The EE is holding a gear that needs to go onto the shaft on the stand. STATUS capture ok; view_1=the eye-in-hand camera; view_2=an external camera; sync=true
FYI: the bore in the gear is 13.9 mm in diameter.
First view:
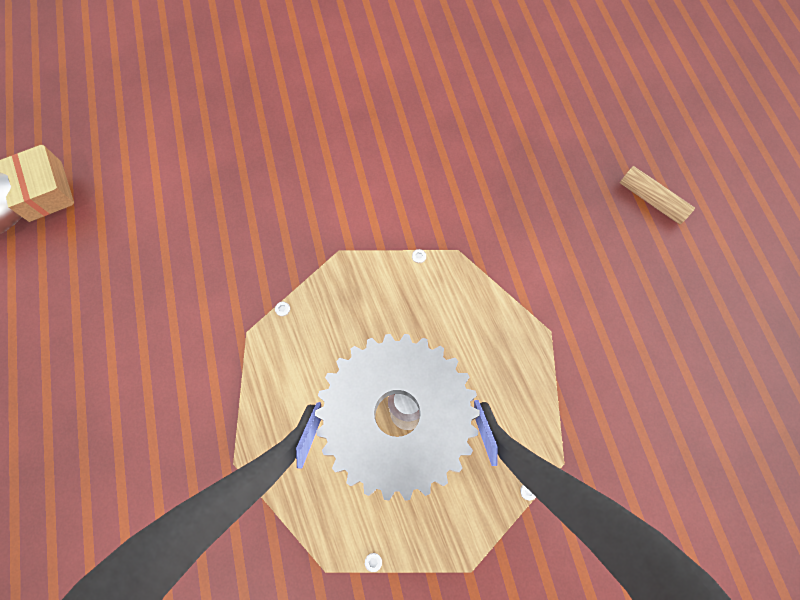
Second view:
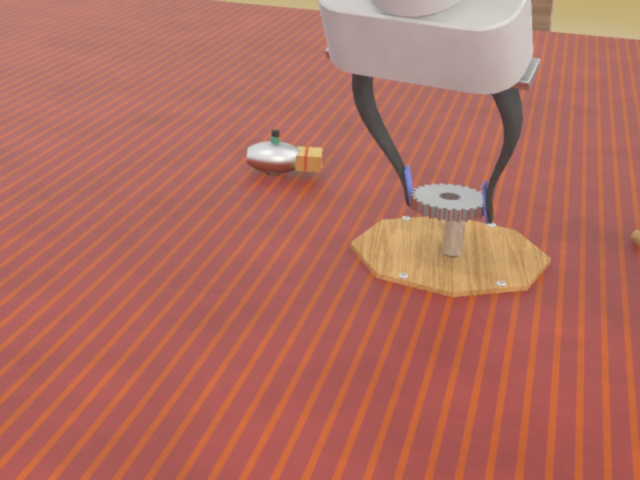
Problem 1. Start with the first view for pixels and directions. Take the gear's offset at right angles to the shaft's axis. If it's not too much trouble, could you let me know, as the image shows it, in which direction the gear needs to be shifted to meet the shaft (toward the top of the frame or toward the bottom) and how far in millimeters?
Toward the top of the frame, 5.1 mm
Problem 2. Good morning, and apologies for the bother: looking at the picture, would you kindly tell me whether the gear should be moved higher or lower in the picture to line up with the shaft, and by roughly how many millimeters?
Higher, by 5.1 mm
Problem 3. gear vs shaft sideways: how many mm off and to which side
3.3 mm, left
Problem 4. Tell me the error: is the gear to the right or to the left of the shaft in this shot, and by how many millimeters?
To the left, 3.3 millimeters
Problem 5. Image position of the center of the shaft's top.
(408, 399)
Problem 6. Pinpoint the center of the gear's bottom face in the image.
(397, 416)
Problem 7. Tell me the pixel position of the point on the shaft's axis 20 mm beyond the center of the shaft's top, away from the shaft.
(408, 388)
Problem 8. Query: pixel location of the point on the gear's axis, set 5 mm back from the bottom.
(397, 414)
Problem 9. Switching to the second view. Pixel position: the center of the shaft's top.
(456, 206)
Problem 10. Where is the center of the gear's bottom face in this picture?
(448, 207)
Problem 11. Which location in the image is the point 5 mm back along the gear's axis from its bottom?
(449, 200)
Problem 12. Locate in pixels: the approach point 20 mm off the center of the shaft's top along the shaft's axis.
(459, 177)
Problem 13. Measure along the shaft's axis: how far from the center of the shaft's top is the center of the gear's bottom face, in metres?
0.0001 m
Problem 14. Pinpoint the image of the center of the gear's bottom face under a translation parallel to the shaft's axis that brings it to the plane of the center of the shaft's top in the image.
(448, 208)
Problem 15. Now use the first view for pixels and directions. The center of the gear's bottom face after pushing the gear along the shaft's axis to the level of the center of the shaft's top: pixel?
(397, 416)
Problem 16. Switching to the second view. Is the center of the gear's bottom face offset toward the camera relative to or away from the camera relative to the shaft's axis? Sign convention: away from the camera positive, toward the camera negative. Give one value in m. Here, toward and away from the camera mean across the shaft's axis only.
-0.0038
